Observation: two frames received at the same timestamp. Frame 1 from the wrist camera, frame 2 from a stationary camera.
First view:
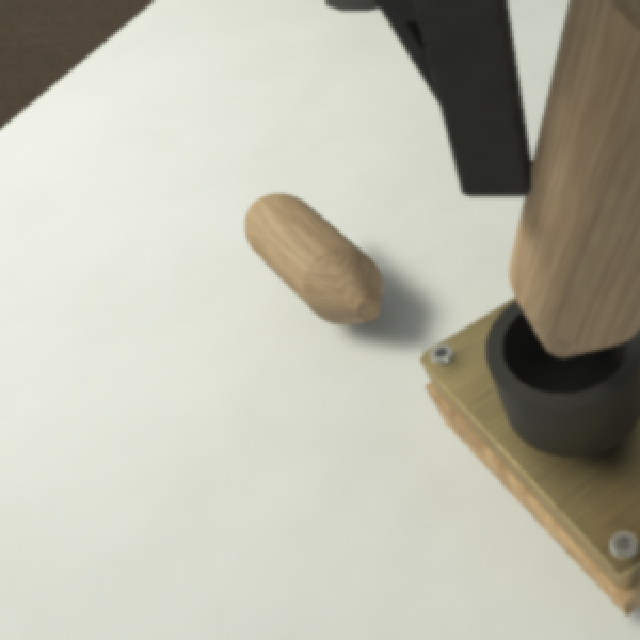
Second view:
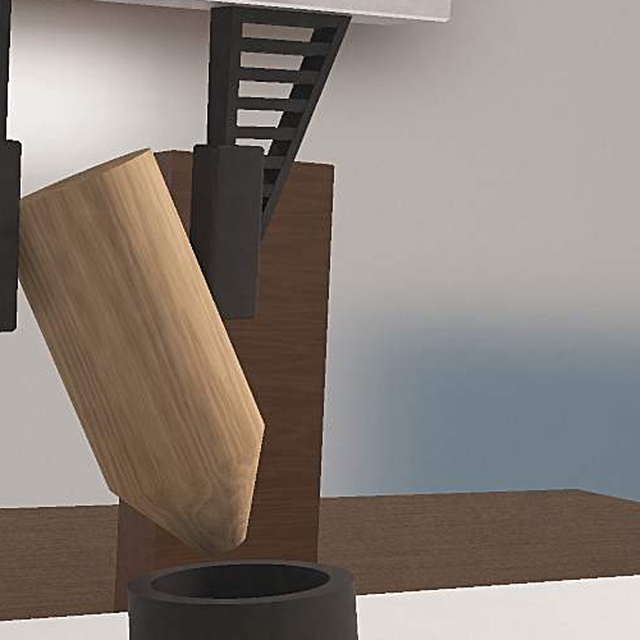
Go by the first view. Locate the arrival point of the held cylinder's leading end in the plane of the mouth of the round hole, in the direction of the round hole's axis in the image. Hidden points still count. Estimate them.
[562, 358]
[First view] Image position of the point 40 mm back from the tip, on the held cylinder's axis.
[624, 175]
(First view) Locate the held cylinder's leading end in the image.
[559, 342]
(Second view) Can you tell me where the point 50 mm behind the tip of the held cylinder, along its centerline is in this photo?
[103, 259]
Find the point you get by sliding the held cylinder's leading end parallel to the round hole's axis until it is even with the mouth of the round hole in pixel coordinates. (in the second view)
[225, 576]
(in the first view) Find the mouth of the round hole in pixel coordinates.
[565, 342]
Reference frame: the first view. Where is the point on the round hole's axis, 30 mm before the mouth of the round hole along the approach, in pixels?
[543, 222]
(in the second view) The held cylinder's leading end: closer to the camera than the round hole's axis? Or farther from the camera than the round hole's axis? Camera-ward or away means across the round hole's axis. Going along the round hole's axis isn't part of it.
farther
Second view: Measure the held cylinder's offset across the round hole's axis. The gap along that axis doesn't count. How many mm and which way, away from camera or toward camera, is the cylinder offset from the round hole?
3.8 mm away from the camera.
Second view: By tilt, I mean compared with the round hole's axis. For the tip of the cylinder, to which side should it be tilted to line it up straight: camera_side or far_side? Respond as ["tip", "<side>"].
["tip", "camera_side"]
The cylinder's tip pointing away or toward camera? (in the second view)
away
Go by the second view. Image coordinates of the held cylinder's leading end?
[223, 544]
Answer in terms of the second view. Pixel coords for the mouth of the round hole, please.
[239, 580]
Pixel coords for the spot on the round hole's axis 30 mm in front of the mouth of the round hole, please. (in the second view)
[229, 389]
